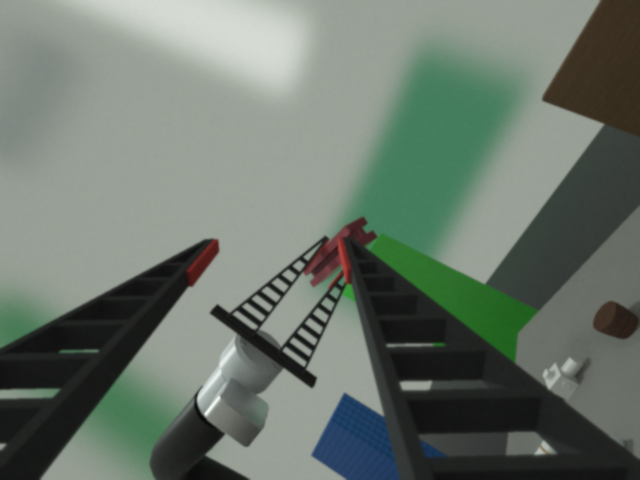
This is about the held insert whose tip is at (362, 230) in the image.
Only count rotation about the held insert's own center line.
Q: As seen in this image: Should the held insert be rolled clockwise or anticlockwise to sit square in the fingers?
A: anticlockwise
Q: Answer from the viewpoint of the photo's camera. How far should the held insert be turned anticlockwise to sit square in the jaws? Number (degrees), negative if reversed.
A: 22.1
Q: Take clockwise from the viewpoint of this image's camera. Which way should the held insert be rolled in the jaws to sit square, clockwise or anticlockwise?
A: anticlockwise
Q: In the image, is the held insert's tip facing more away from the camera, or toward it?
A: toward
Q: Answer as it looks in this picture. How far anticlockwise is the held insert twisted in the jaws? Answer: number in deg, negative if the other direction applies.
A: -22.1
